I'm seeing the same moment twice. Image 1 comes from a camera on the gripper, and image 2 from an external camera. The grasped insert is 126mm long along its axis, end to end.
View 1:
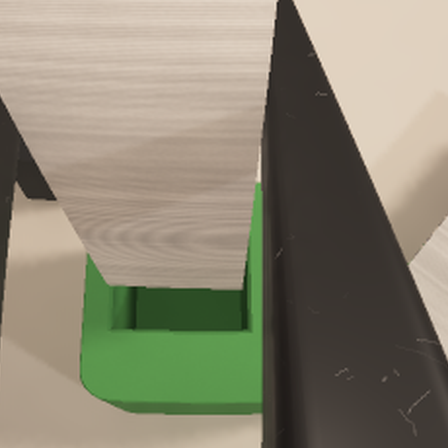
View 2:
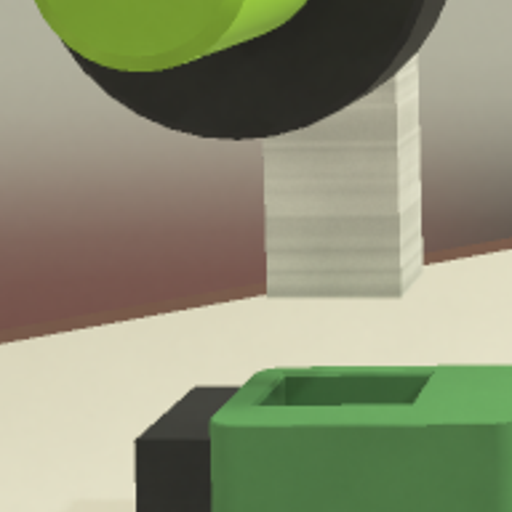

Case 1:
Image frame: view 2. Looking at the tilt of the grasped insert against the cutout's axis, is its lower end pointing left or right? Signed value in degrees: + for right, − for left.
0.0
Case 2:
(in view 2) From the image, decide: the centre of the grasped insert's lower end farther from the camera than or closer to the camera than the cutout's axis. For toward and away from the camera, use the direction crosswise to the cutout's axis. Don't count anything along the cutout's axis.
Farther
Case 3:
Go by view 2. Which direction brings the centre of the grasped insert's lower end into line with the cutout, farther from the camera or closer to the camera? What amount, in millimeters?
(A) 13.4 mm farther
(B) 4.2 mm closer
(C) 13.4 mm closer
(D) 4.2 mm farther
B
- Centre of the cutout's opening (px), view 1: (180, 266)
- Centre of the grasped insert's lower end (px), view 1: (176, 226)
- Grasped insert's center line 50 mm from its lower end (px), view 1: (163, 145)
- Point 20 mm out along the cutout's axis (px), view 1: (176, 247)
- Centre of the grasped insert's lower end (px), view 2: (346, 286)
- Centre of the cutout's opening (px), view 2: (345, 387)
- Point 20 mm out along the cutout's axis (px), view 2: (343, 308)
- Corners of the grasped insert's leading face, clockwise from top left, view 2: (267, 298), (295, 275), (422, 274), (401, 297)
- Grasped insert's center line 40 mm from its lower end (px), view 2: (342, 128)
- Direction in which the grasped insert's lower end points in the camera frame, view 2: [0.02, 1.00, 0.07]
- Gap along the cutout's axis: 24.9 mm
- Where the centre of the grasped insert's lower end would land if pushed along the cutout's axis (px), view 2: (349, 384)
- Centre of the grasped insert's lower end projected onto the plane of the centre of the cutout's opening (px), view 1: (181, 252)
